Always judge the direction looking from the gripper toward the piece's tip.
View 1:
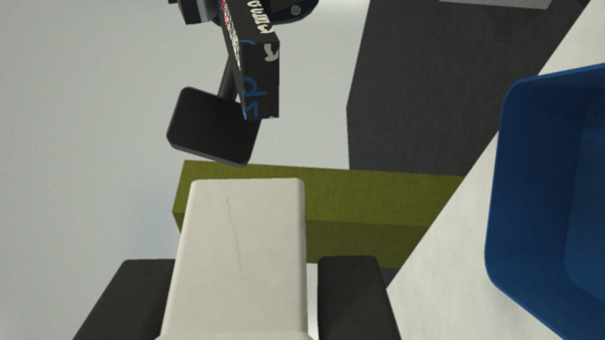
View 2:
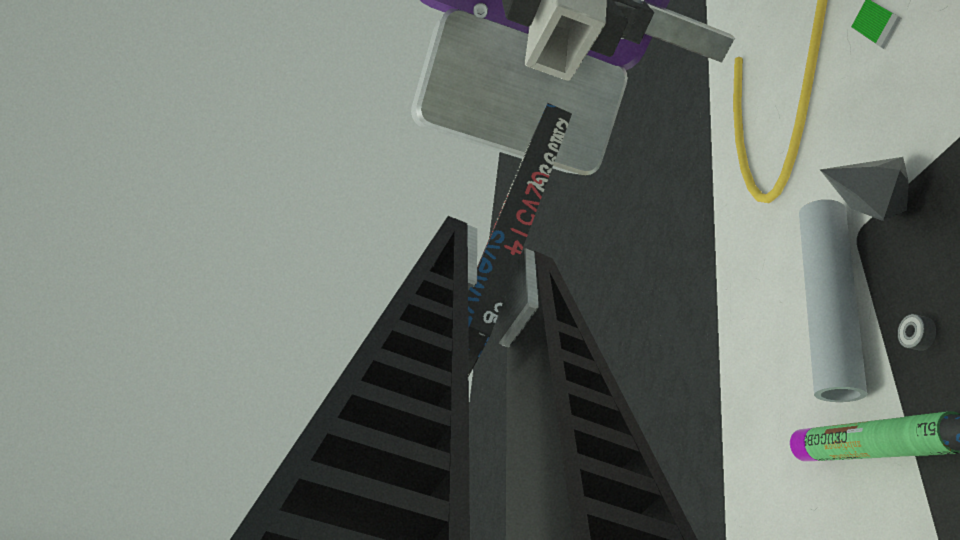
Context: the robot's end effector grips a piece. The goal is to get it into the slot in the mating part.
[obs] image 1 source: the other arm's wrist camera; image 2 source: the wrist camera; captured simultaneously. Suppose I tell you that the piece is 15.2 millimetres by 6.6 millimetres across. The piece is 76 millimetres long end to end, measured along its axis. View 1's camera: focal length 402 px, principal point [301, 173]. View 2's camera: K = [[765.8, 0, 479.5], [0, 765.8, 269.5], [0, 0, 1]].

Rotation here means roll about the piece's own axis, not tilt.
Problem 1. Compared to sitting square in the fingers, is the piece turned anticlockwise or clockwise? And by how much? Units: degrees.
anticlockwise, 9°

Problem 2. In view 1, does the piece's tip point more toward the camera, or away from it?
toward

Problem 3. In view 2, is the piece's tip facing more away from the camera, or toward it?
away
